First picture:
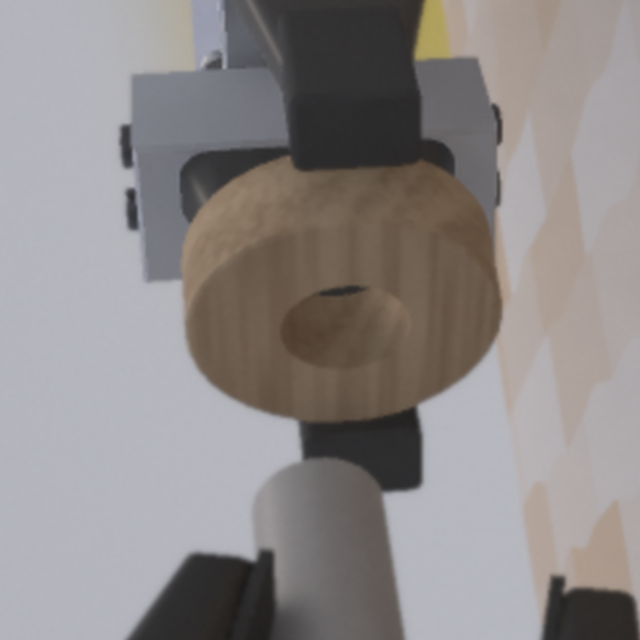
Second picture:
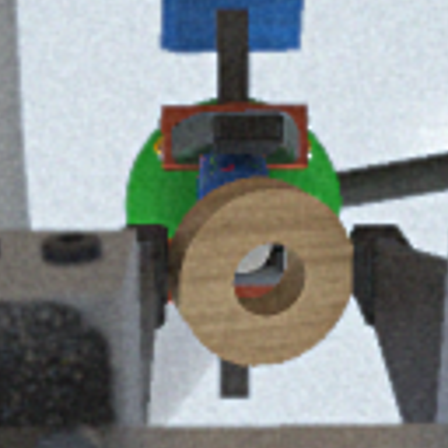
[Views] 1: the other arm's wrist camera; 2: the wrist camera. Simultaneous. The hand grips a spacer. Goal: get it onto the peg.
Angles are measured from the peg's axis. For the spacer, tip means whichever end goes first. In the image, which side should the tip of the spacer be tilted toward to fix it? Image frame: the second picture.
Right
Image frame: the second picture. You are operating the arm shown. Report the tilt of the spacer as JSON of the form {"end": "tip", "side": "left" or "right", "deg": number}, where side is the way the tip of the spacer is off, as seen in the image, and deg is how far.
{"end": "tip", "side": "left", "deg": 16}
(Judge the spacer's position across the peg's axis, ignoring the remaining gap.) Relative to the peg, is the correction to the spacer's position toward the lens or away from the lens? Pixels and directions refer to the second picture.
Away from the lens
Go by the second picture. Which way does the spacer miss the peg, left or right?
right
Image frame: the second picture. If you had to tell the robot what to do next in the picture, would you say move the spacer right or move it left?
I'd say move it left.
